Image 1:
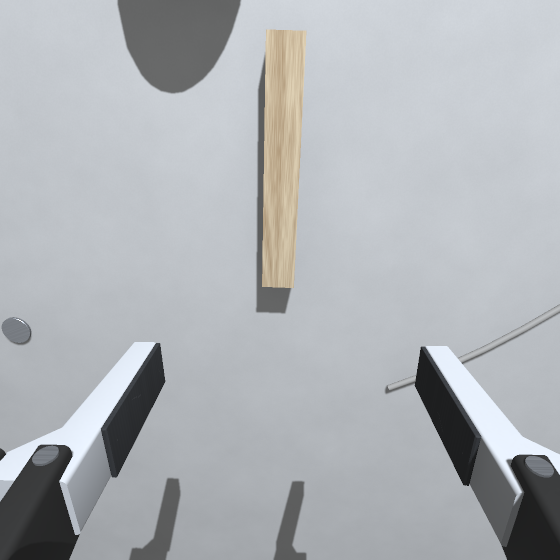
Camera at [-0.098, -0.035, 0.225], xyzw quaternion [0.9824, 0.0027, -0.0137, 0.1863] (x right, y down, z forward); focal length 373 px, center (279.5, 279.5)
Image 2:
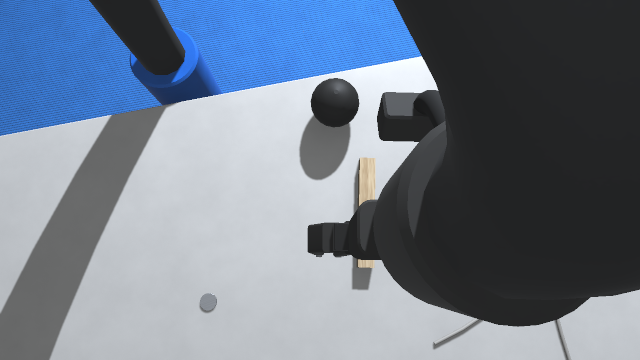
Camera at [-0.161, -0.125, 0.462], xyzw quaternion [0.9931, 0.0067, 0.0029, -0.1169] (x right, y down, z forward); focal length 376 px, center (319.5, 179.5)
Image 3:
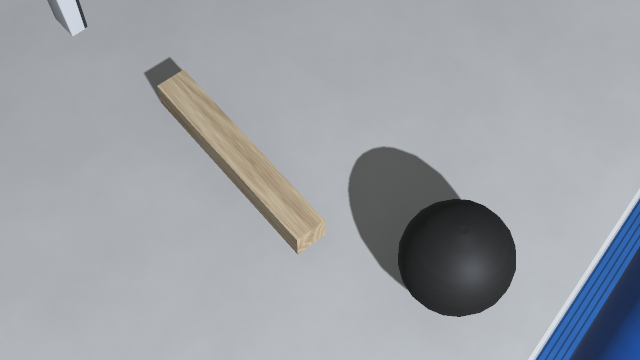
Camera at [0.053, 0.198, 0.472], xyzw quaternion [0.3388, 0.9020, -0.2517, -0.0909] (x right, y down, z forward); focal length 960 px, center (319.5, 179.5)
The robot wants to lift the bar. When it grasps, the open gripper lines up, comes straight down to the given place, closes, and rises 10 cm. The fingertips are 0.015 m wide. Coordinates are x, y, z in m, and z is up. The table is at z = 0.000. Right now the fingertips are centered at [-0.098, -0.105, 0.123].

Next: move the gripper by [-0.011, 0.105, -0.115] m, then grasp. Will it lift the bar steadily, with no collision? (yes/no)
yes

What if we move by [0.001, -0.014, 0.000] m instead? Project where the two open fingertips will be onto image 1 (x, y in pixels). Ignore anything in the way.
[172, 396] and [416, 401]

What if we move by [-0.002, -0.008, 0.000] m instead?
[161, 383] and [409, 387]
